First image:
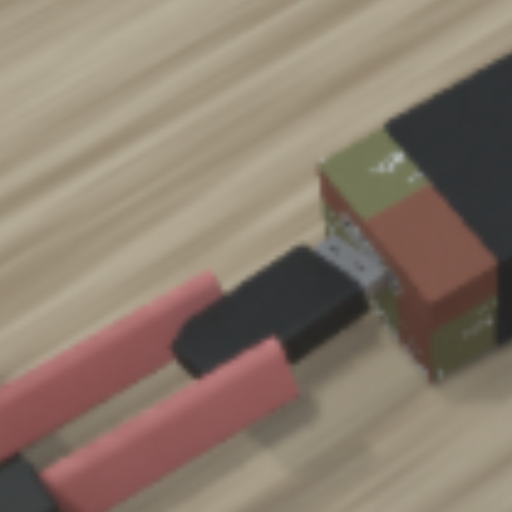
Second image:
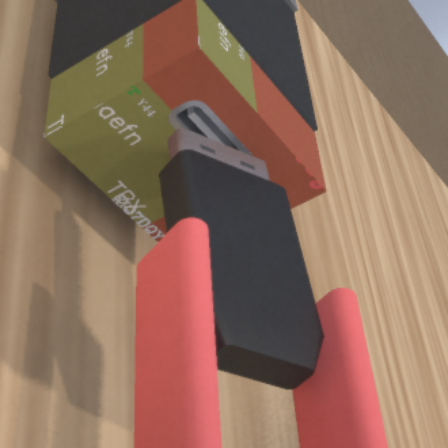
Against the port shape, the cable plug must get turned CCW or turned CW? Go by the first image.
CW
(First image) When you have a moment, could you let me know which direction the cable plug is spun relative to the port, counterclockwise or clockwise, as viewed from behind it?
Counterclockwise
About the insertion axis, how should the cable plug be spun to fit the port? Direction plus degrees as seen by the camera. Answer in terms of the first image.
CW 20°
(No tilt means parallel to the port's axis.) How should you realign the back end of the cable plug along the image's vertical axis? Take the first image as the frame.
Tilt it up
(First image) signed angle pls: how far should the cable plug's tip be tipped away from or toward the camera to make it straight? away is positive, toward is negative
-5°
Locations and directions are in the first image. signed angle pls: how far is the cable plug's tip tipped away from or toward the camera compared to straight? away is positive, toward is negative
+5°
